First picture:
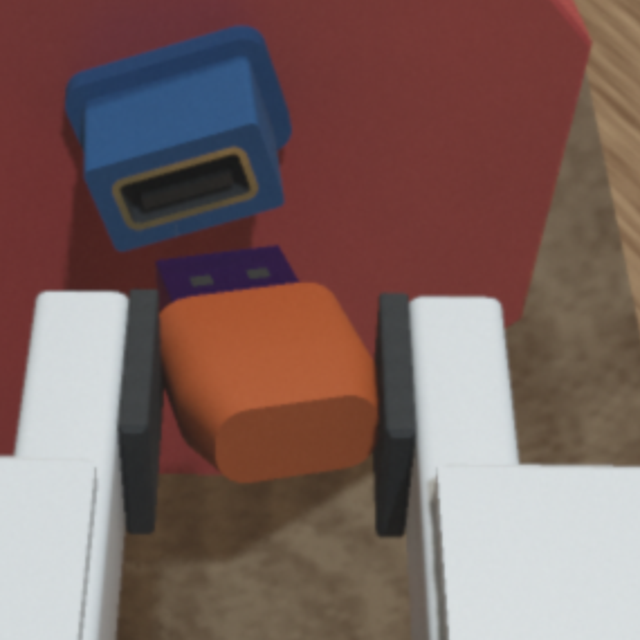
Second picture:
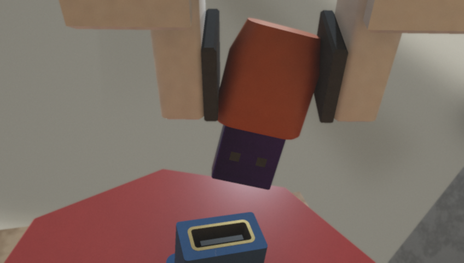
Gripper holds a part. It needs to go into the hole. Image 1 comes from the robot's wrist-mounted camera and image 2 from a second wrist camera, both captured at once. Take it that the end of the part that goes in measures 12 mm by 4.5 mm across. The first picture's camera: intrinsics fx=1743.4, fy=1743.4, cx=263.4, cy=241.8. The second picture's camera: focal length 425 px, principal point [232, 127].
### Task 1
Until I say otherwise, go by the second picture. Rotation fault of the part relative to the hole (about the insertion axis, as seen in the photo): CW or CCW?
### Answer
CW
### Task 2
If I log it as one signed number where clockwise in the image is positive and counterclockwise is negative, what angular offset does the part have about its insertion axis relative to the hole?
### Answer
16°
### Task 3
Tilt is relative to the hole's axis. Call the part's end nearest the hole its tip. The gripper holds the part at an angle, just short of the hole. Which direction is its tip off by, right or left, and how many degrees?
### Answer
Left, 7 degrees
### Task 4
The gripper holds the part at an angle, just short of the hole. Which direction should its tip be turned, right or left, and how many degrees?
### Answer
Right, 7 degrees
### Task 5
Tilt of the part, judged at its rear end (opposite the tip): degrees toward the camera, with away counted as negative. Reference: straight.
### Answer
-13°
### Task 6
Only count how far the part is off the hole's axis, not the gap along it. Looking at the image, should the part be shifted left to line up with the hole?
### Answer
Yes
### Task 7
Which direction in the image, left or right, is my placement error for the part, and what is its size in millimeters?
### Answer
Right, 2.3 mm
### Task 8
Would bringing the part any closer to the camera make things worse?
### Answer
No
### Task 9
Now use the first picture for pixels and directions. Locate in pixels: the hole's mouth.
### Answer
[185, 189]
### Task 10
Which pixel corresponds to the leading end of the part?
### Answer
[218, 272]
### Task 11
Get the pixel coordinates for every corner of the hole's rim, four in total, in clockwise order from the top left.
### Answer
[117, 186], [237, 151], [252, 191], [134, 225]
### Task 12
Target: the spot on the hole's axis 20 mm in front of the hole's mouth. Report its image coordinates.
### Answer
[195, 314]
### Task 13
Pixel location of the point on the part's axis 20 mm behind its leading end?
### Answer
[266, 372]
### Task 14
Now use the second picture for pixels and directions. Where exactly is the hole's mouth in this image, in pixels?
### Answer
[221, 234]
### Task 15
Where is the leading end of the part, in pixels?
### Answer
[240, 179]
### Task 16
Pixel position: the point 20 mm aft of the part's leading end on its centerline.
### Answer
[267, 86]
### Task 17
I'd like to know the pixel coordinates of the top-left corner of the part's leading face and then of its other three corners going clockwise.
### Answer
[211, 168], [267, 180], [269, 190], [211, 178]
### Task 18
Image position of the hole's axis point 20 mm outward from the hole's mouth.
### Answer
[230, 163]
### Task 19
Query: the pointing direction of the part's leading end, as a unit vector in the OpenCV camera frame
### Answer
[-0.25, 0.91, 0.35]
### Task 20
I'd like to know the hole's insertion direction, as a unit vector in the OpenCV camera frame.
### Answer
[-0.10, 0.83, 0.55]
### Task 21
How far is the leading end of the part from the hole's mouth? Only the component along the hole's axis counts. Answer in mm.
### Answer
15.3 mm
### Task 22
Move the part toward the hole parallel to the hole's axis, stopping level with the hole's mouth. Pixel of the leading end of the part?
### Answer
[232, 231]
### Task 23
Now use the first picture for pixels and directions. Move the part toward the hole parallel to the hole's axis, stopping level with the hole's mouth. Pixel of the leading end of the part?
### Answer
[209, 179]
